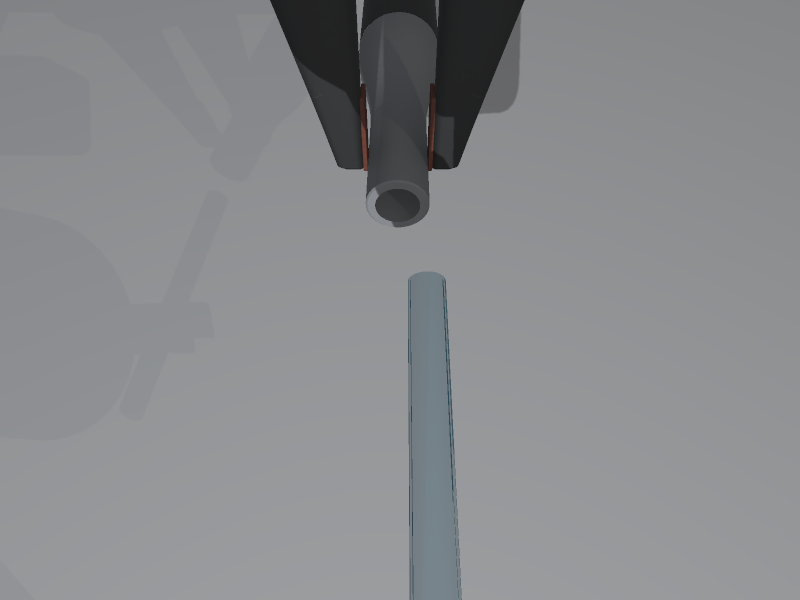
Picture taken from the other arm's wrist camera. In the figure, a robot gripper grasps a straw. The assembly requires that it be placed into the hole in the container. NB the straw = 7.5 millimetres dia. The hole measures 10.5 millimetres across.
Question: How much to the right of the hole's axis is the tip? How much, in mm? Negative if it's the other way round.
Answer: 6
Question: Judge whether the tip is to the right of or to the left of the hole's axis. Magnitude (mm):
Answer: 6 mm right
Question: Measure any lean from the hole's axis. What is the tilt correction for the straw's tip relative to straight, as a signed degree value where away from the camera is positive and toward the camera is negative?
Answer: +6°
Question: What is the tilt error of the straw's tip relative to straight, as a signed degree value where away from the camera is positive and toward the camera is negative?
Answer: -6°
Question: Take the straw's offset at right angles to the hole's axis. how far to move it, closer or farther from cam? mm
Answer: farther, 3 mm
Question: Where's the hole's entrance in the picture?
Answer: (397, 206)
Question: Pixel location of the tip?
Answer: (426, 281)
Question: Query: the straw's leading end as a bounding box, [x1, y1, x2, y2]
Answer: [407, 271, 445, 291]
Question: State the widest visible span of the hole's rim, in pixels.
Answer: 45
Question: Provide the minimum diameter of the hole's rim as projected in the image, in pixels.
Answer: 33
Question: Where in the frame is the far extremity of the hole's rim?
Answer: (398, 222)
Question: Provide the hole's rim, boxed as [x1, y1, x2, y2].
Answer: [375, 188, 420, 222]
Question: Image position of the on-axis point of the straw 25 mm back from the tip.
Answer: (430, 403)
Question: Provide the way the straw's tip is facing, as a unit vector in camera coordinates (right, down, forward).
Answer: [0.00, -0.86, 0.51]
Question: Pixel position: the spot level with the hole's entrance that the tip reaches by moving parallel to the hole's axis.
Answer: (423, 194)
